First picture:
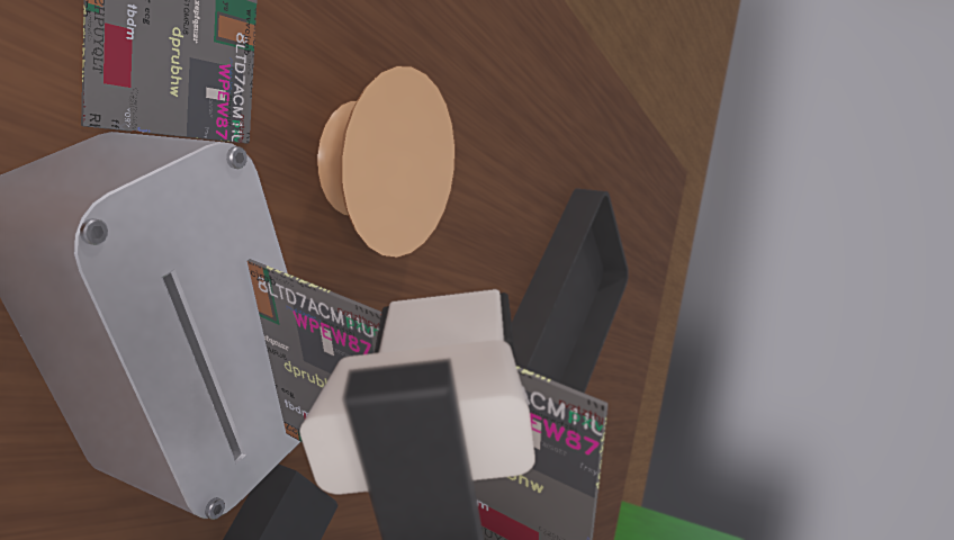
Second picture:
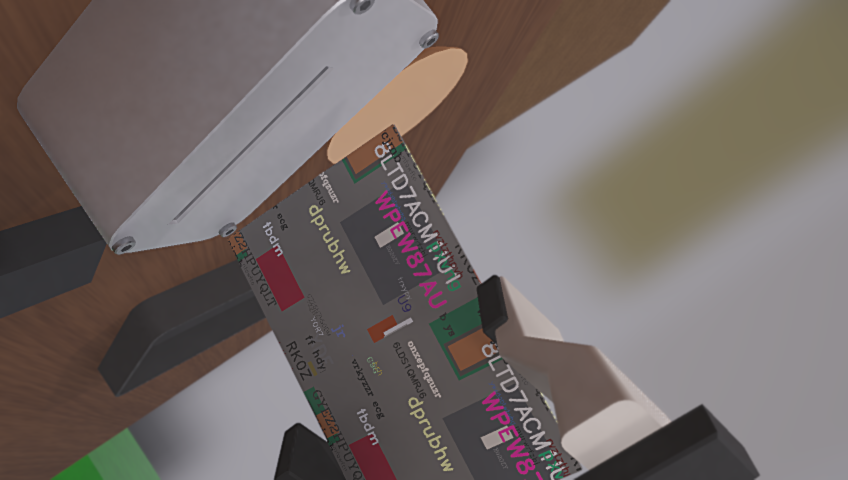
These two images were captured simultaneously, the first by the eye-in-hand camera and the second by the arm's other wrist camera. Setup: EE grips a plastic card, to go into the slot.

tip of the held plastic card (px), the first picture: (268, 353)
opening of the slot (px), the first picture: (207, 373)
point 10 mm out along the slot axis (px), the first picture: (236, 383)
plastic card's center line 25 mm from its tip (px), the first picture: (347, 391)
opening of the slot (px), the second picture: (246, 150)
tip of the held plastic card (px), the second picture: (305, 184)
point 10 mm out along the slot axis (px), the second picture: (271, 184)
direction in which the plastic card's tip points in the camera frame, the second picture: [-0.47, -0.87, 0.13]
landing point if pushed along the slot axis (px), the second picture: (276, 144)
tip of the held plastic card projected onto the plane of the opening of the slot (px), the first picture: (232, 343)
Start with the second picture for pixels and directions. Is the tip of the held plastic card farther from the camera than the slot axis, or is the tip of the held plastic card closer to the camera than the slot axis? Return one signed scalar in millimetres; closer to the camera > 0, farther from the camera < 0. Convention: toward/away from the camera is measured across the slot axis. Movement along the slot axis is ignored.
-7.2
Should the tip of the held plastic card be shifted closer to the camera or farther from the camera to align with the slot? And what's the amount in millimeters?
7.2 mm closer
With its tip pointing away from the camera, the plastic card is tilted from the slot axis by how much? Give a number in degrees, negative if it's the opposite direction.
0
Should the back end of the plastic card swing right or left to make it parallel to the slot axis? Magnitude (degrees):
8° right
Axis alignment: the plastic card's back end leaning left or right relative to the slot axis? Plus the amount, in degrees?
8° left
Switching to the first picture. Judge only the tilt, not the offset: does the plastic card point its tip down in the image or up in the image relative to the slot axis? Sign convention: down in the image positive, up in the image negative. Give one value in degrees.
-8
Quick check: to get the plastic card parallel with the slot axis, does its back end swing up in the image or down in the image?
up
